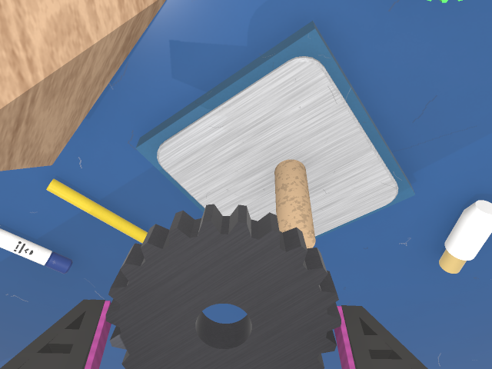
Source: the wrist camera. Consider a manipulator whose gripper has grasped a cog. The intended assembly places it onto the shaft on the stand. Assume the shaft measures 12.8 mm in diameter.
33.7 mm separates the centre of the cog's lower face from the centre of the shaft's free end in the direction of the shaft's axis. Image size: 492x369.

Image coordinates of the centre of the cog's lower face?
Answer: [225, 302]
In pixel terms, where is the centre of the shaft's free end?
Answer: [296, 241]
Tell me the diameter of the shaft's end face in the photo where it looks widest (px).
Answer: 38 px
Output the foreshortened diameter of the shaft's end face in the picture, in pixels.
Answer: 26 px
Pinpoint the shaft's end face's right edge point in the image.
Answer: [315, 241]
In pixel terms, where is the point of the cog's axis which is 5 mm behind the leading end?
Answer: [224, 315]
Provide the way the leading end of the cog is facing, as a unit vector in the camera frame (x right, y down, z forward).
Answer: [0.00, -0.36, 0.93]
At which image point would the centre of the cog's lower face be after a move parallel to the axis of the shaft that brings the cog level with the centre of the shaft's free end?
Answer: [232, 210]
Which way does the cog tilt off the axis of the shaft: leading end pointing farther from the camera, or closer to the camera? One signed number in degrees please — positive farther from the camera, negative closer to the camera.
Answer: 18.7
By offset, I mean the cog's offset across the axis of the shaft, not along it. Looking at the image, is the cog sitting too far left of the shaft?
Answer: Yes
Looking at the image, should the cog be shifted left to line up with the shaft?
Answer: No
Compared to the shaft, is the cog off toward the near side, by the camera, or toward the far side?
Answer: Toward the near side, 14 mm.
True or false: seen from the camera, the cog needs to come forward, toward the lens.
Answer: False
